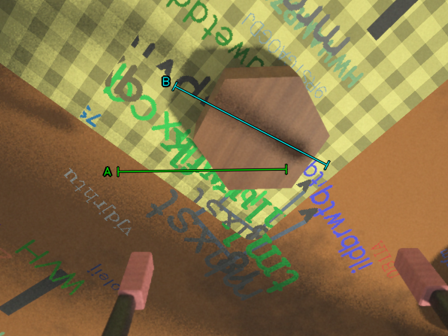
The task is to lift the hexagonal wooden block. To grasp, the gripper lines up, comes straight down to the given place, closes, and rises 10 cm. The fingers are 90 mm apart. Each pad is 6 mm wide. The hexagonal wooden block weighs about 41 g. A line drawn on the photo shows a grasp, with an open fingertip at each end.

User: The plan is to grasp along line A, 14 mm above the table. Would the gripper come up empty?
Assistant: Yes.
